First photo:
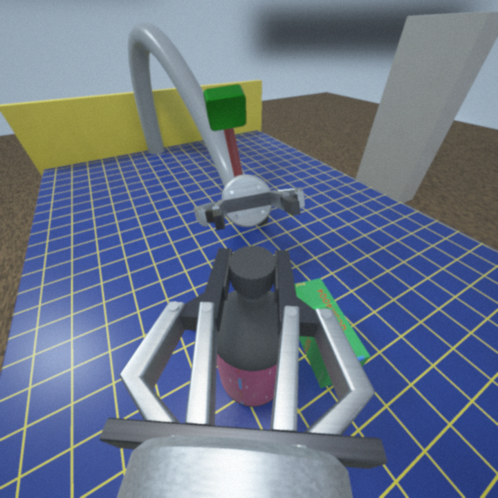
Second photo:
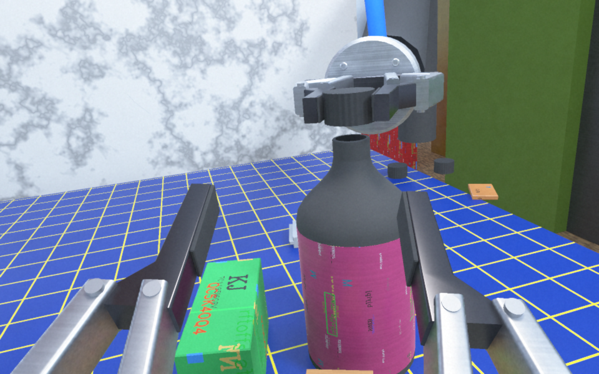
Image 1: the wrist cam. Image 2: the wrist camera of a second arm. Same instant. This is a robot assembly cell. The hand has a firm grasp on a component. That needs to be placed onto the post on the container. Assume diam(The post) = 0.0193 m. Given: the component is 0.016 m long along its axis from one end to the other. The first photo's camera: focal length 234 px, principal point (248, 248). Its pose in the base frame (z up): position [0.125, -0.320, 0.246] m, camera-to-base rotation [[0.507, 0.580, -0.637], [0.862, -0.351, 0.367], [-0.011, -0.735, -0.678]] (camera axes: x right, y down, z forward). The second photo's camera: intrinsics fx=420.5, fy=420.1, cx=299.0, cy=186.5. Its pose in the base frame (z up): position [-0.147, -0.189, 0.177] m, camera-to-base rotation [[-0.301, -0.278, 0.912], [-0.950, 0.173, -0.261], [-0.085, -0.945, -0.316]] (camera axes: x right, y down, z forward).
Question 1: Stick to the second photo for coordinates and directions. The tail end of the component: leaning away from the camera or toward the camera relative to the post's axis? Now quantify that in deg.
0°
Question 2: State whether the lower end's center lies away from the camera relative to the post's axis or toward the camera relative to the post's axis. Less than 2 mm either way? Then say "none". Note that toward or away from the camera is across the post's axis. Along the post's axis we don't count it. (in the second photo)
none
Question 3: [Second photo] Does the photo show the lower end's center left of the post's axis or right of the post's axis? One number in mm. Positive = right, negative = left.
-0.1
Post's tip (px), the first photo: (252, 288)
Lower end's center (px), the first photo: (252, 279)
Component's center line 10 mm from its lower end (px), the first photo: (252, 267)
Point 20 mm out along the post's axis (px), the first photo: (252, 266)
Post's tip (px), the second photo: (350, 137)
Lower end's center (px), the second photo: (349, 121)
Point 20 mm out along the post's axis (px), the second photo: (348, 98)
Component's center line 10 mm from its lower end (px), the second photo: (348, 101)
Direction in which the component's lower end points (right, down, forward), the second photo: [0.08, 0.94, 0.32]
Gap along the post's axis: 8.4 mm
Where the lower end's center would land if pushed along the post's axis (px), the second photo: (350, 137)
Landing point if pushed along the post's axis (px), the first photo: (252, 288)
